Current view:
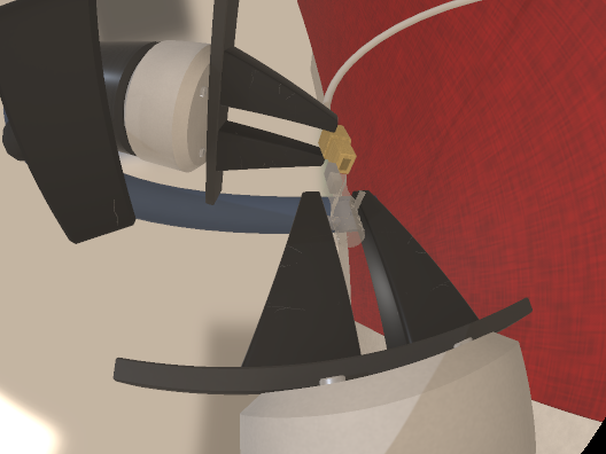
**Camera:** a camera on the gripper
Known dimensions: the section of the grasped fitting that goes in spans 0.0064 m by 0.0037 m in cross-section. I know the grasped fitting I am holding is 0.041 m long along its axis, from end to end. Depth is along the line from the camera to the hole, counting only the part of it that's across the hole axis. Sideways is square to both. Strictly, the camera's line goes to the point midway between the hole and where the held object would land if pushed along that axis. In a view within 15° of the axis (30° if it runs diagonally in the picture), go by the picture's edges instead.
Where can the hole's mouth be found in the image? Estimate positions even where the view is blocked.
[344, 164]

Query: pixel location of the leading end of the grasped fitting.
[329, 168]

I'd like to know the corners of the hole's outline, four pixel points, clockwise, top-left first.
[343, 158], [351, 159], [346, 170], [338, 169]

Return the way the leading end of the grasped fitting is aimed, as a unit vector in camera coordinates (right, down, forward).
[0.08, -0.64, 0.76]

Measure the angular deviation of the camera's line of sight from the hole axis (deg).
44 deg

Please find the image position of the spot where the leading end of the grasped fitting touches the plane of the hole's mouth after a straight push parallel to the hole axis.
[328, 165]

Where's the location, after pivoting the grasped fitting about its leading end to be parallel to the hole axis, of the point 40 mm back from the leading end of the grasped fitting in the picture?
[356, 244]

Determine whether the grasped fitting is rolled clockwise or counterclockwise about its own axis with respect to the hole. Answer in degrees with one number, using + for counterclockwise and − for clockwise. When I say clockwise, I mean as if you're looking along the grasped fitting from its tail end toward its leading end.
+1

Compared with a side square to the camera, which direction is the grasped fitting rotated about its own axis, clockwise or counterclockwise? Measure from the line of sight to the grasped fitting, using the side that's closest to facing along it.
clockwise

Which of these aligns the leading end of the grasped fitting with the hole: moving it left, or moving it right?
right

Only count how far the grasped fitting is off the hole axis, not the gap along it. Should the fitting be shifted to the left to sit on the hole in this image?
No

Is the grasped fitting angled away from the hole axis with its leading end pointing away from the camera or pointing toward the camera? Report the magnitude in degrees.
away, 8 deg

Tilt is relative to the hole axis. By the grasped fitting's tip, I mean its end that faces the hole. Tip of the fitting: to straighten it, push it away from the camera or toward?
Toward
